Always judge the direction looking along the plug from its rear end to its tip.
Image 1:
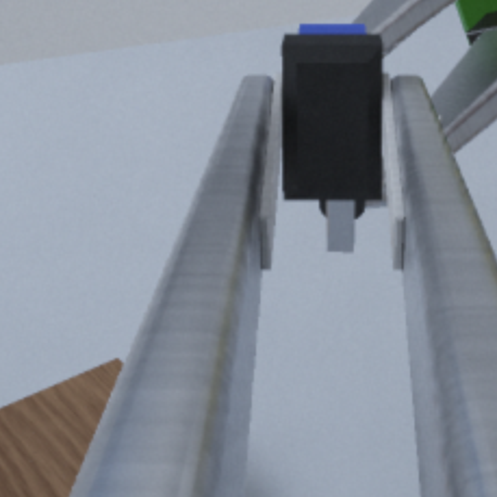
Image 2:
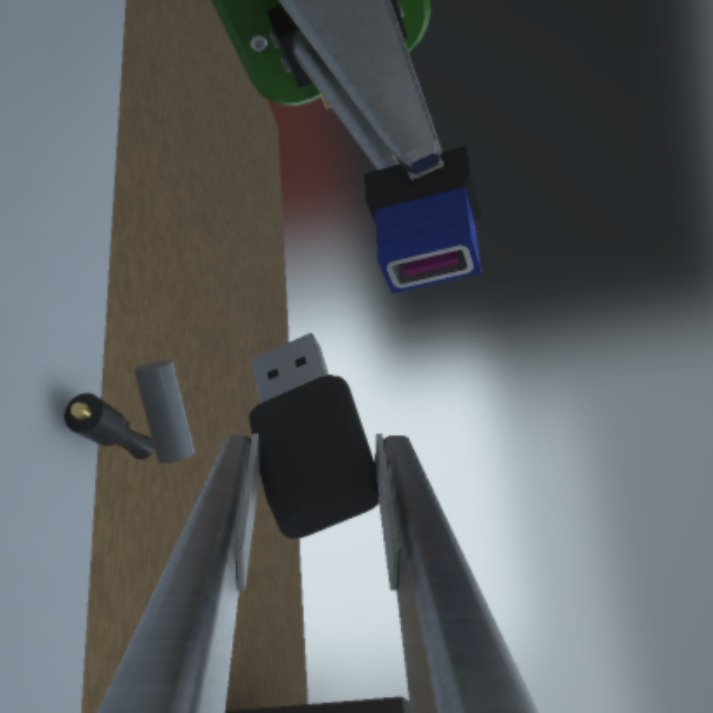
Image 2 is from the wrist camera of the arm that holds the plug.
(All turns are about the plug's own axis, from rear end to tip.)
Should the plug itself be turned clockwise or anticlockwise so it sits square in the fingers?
Clockwise
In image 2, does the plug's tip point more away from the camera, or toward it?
Away
